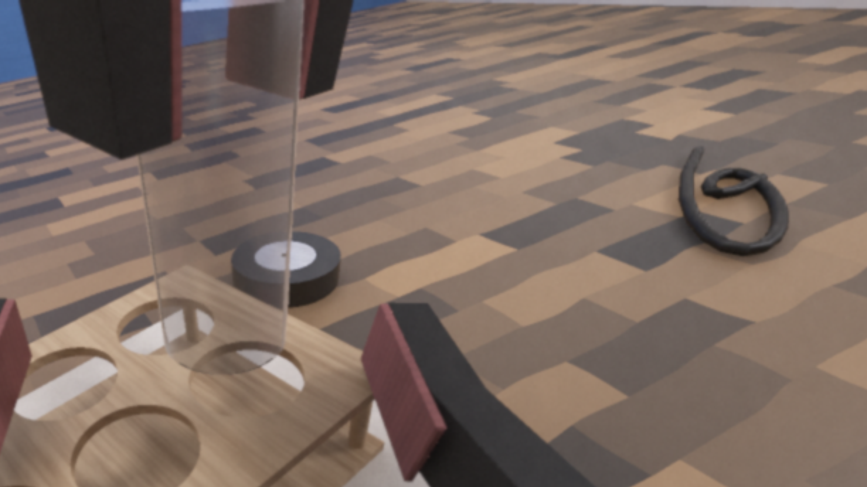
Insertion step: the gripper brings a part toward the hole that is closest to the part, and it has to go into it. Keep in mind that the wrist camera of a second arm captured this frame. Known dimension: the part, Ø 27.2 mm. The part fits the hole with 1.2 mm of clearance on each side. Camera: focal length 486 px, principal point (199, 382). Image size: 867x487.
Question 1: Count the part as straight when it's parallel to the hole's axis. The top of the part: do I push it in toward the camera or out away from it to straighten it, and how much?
In toward the camera, 2 degrees

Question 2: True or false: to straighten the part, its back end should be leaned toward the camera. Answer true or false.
true

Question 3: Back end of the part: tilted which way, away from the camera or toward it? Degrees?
Away from the camera, 2°

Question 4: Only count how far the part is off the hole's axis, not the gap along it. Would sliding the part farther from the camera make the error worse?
No

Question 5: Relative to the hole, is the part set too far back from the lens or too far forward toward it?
Too far forward toward the lens, 5.9 mm.

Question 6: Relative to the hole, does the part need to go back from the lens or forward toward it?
Back from the lens, 5.9 mm.

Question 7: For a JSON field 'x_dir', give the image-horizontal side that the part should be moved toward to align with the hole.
right

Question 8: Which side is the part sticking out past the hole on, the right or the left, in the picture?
left

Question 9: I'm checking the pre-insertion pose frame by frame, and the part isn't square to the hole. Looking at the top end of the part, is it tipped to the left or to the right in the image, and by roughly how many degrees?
To the right, about 2°
